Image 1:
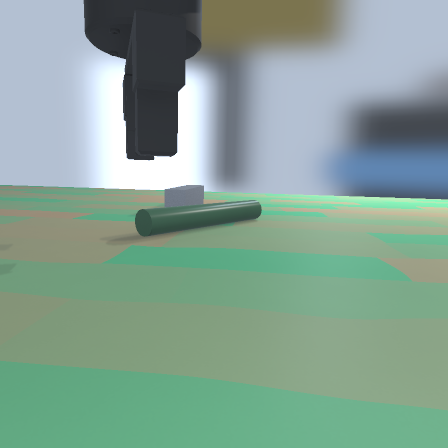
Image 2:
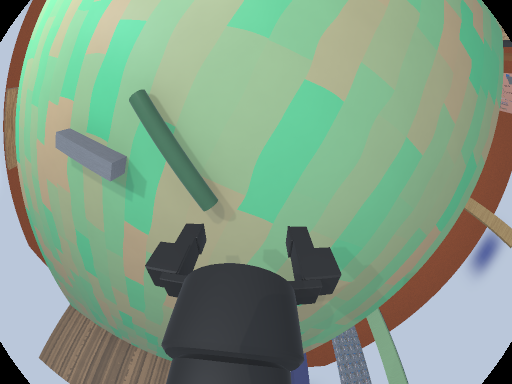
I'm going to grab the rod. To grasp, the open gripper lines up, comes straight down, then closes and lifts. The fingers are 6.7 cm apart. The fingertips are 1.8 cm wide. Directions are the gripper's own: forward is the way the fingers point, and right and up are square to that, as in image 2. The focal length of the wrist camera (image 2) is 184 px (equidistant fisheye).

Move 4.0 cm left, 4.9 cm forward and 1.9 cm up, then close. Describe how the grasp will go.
It's held firmly, and lifts cleanly.

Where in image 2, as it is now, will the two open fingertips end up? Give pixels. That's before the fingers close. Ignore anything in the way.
(179, 187) and (241, 188)

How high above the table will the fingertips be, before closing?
0.6 cm

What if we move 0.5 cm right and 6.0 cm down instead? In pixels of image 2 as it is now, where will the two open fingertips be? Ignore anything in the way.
(219, 278) and (285, 280)

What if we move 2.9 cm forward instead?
(213, 214) and (282, 215)

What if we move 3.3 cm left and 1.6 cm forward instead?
(177, 219) and (247, 222)
